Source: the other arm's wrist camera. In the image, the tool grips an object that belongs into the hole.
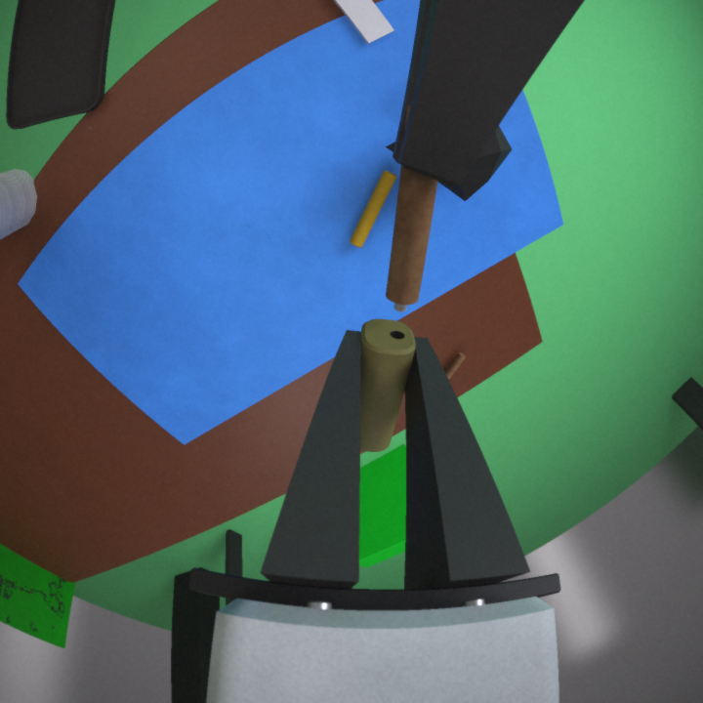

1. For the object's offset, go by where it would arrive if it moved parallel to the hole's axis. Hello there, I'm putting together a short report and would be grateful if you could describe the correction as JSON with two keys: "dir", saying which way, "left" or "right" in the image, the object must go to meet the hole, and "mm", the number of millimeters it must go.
{"dir": "right", "mm": 1}
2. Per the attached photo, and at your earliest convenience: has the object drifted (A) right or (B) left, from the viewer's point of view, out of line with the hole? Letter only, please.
B
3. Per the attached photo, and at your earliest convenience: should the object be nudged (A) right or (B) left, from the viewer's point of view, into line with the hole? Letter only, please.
A
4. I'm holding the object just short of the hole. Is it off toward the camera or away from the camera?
It's off away from the camera.
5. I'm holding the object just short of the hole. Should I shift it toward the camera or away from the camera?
I should shift it toward the camera.
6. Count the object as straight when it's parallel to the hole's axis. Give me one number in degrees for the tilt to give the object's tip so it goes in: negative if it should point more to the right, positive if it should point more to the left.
+2°
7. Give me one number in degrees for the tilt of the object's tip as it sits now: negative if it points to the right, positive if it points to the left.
-2°
